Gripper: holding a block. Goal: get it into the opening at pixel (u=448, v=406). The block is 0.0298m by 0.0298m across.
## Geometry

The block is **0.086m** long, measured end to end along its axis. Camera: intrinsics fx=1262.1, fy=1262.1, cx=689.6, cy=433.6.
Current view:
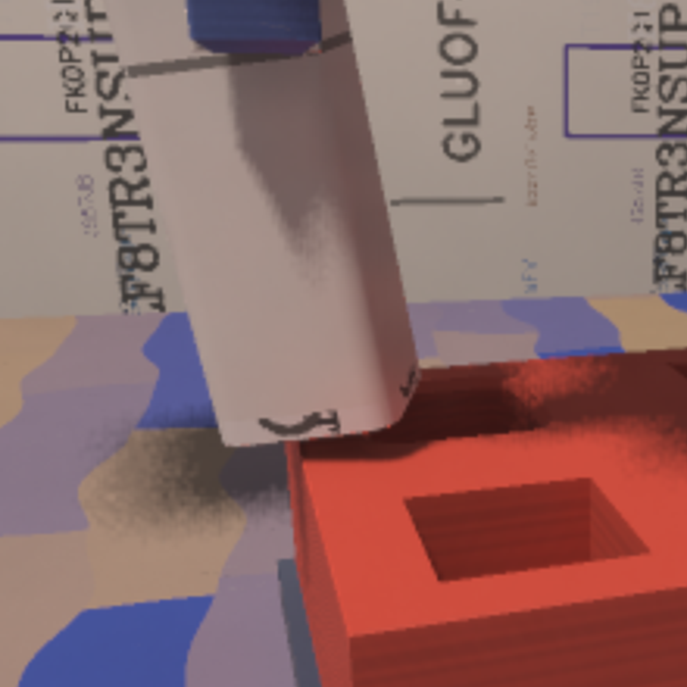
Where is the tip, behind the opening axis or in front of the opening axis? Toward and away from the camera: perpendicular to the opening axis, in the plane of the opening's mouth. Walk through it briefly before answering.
Tip at (326, 407), opening at (448, 406)
Gap along the axis ≈ 4.8 mm
Pushed straight in, it lands at (328, 433)
Its miss has a component of 20.7 px toward the viewer
Scale that way ≈ 1.81 px/mm
Offset = 20.7 / 1.81 = 11.4 mm
=> in front
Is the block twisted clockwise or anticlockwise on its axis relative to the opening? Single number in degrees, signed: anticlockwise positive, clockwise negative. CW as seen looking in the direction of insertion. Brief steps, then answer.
Across its tip, its midline runs from (242, 417) to (411, 397)
Matched to the opening, that would run from (238, 427) to (411, 388)
So it's rolled about 19° clockwise
=> -19
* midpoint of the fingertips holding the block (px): (249, 44)
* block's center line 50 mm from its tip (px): (257, 115)
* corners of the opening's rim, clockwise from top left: (354, 389), (508, 376), (548, 425), (377, 442)
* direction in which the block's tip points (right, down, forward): [0.11, 0.92, 0.37]
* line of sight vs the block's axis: 72 degrees
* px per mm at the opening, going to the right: 5.4
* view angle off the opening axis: 71 degrees
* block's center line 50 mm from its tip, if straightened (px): (305, 112)
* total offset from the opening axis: 24.1 mm
